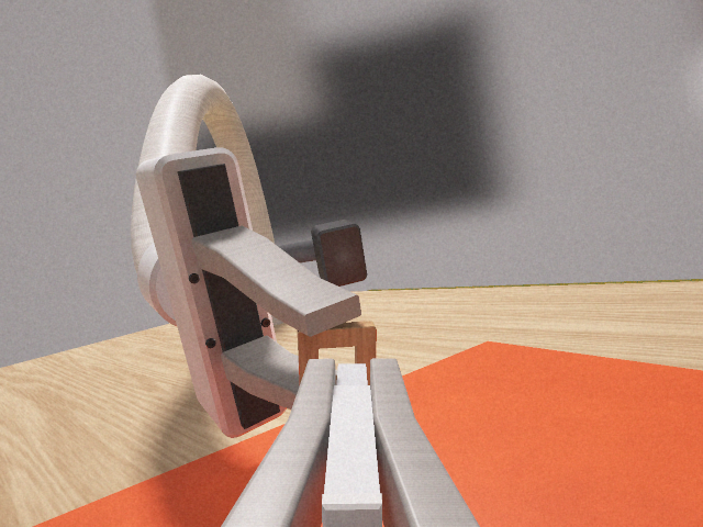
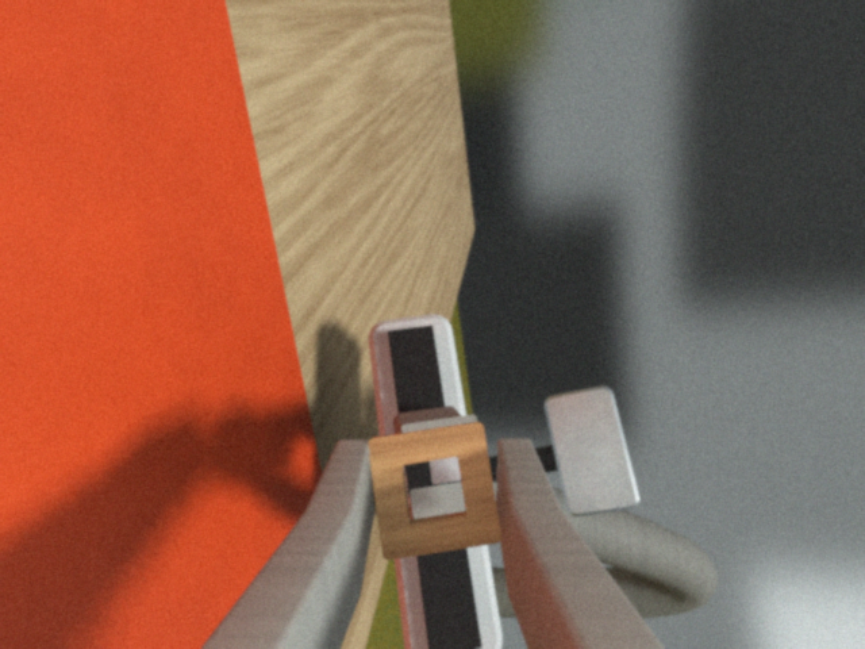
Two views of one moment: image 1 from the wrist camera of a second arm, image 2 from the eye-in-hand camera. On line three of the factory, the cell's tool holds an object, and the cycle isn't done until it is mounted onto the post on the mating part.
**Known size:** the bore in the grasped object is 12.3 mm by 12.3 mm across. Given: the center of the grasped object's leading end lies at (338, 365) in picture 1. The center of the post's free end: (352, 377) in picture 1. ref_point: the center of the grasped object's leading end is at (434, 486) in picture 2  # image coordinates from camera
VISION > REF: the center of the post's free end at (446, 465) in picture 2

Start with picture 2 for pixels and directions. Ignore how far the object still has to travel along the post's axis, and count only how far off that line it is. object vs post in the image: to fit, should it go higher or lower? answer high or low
high
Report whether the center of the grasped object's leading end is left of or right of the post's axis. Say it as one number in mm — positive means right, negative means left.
-1
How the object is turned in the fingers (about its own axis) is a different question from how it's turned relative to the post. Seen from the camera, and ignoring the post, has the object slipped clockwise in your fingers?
No
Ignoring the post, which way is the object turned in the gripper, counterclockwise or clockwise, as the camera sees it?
It's turned counterclockwise in the gripper.
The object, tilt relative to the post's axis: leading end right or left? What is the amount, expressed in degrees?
left, 6°
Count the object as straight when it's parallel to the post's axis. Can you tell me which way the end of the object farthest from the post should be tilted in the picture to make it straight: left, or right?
Left
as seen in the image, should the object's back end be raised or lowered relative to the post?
it should be raised.
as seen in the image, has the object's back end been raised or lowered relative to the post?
it's been lowered.
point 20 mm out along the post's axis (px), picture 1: (352, 353)
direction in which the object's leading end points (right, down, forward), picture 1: [0.13, 0.24, -0.96]
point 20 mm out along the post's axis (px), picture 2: (436, 464)
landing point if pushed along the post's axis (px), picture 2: (441, 485)
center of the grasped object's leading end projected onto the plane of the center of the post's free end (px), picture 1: (336, 383)
